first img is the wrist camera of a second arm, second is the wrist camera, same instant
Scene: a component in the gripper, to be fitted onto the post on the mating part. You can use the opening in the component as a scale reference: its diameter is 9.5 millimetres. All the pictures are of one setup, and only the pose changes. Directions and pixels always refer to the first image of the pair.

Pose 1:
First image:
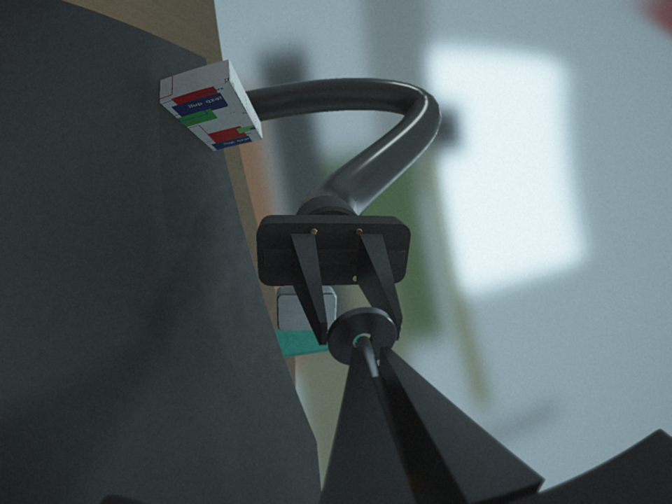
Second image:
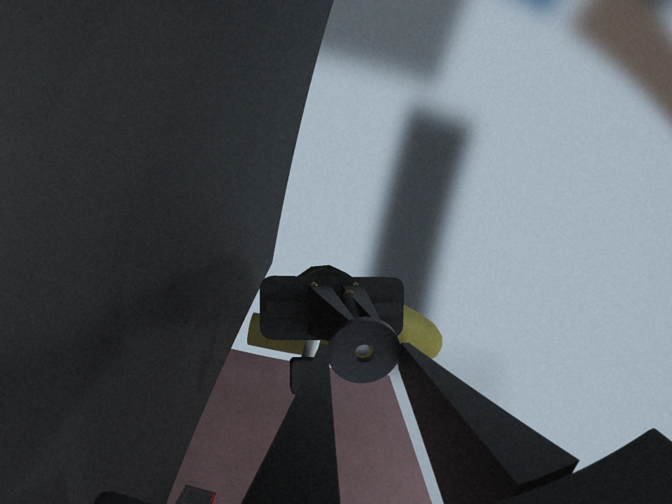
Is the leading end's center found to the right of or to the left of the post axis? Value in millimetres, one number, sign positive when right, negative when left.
0

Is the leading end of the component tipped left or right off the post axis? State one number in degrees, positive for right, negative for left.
1

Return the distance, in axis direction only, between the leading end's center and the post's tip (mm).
0 mm

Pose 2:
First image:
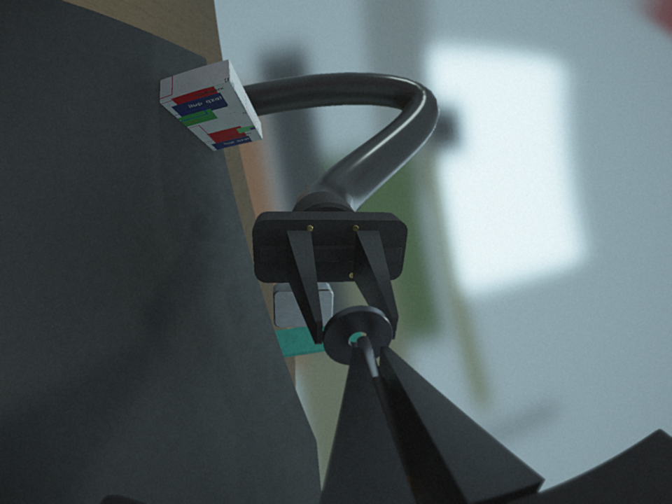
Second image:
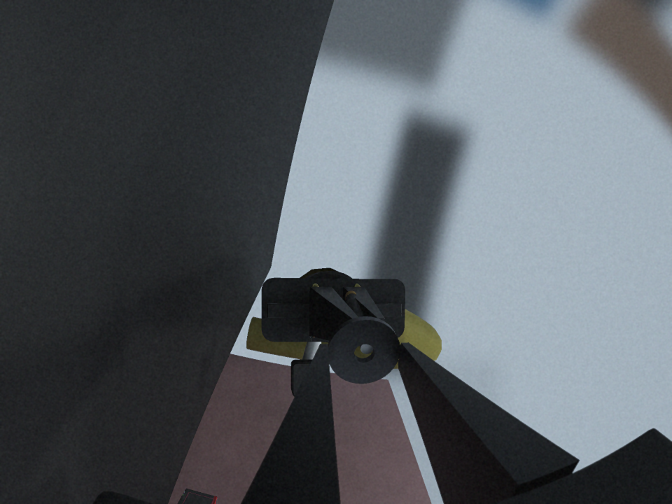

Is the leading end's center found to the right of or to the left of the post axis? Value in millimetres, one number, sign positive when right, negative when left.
-2

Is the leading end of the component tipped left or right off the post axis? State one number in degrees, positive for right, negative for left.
1

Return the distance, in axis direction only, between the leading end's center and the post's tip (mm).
0 mm

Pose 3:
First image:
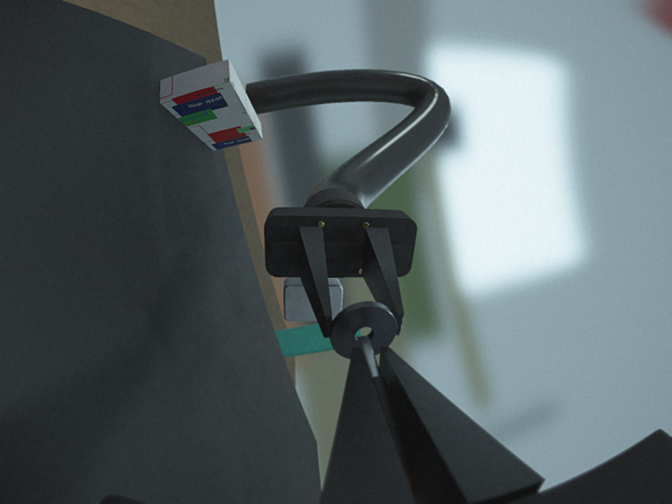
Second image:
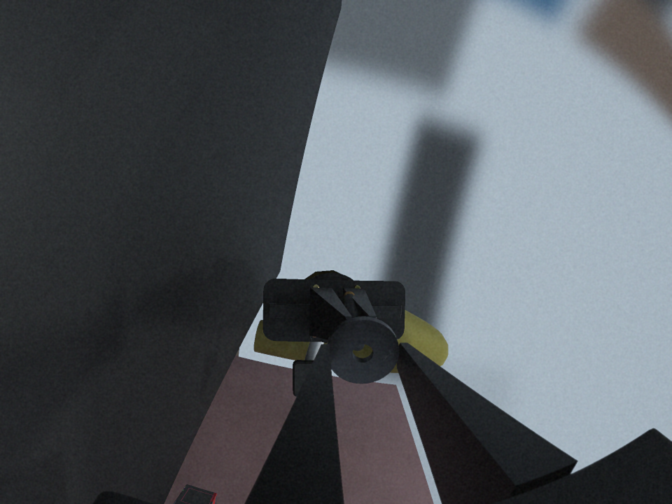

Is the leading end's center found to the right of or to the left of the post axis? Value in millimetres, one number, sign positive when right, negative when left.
2

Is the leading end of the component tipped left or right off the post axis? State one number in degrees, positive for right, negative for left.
3

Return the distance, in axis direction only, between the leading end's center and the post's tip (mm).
4 mm

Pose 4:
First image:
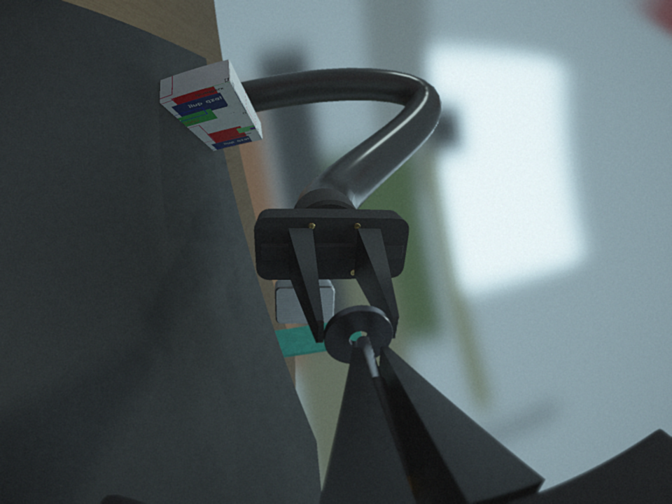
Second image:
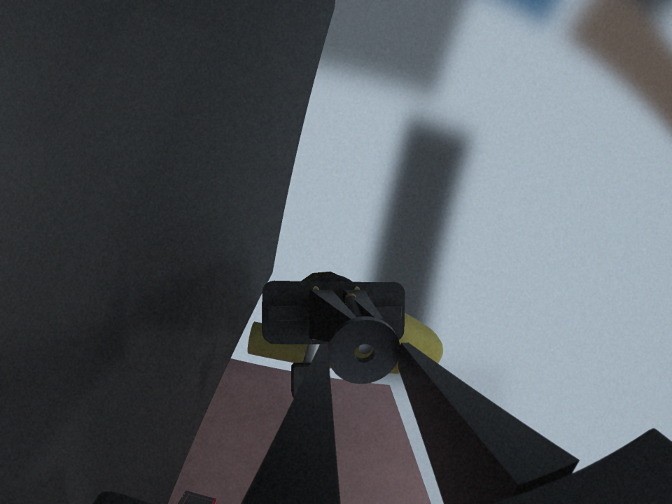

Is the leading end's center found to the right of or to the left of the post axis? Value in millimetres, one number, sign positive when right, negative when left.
-1

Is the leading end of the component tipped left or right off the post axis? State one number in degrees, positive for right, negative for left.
0

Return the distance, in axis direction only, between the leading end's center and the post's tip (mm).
2 mm

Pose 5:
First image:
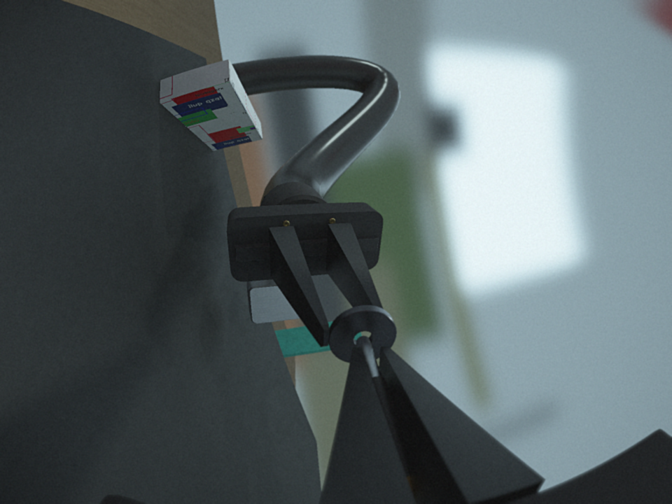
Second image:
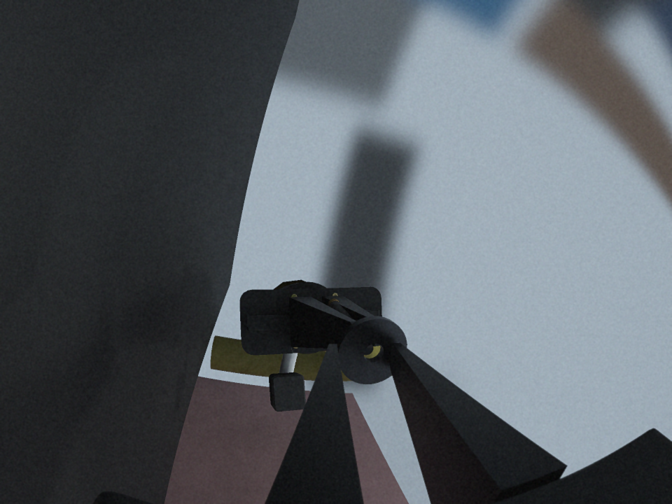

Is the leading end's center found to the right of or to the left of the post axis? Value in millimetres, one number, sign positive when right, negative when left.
1

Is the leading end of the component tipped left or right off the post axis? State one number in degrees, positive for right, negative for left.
0

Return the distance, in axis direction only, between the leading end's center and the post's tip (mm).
2 mm

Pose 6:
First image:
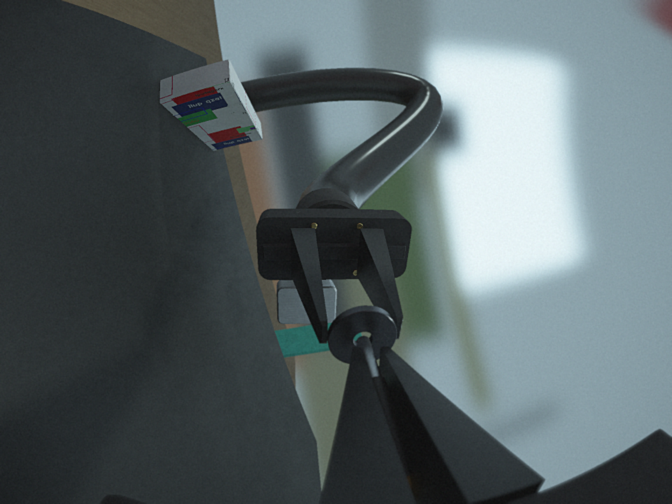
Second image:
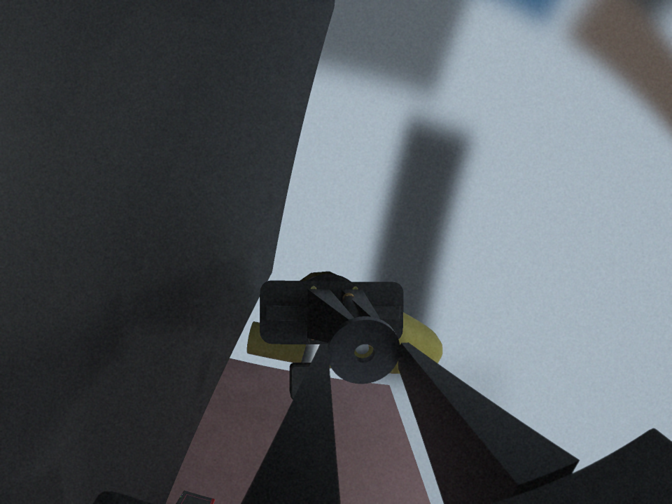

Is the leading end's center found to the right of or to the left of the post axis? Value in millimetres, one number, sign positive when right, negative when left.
0

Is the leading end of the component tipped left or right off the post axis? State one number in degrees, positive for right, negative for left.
0

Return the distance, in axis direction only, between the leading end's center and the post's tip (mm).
1 mm
